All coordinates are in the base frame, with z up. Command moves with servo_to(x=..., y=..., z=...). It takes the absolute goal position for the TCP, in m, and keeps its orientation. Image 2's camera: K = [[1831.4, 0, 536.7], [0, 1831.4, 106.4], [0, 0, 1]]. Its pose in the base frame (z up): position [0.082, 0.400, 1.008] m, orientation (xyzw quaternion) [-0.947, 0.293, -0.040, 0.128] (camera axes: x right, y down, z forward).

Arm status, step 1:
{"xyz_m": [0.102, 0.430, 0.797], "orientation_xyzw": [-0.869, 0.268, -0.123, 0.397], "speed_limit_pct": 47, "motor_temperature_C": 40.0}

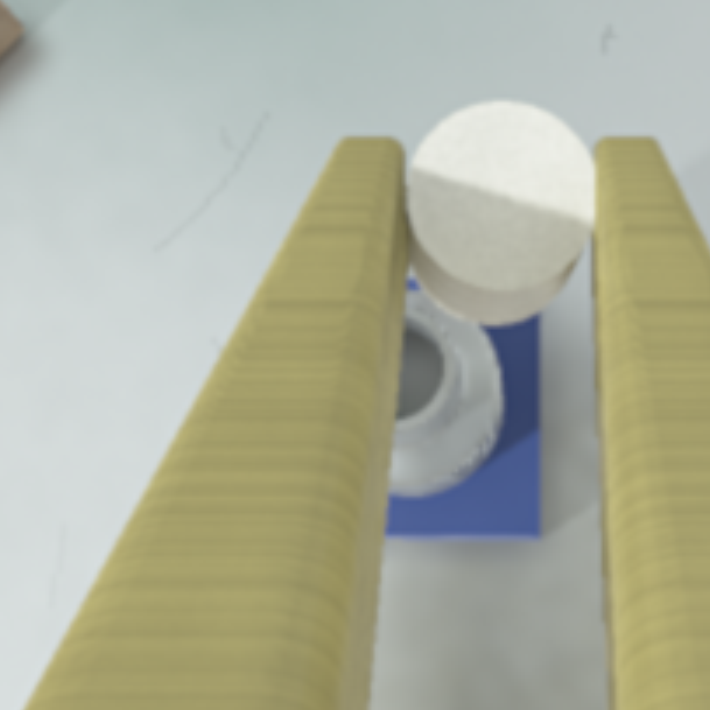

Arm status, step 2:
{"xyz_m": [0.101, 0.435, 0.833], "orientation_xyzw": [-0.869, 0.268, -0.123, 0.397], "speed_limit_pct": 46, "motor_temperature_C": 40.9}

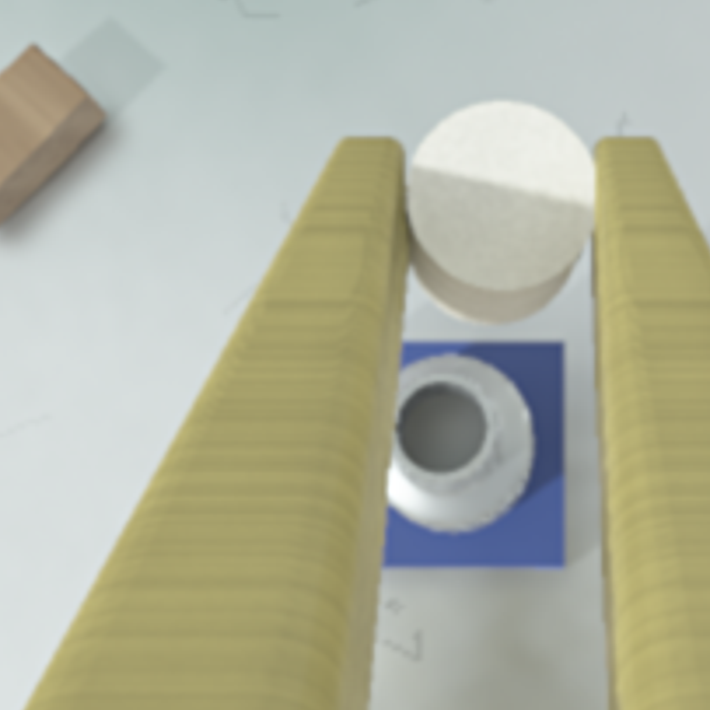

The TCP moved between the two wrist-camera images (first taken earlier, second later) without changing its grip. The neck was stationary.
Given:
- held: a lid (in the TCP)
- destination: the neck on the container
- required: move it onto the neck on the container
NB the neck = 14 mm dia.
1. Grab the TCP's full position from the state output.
[0.101, 0.435, 0.833]
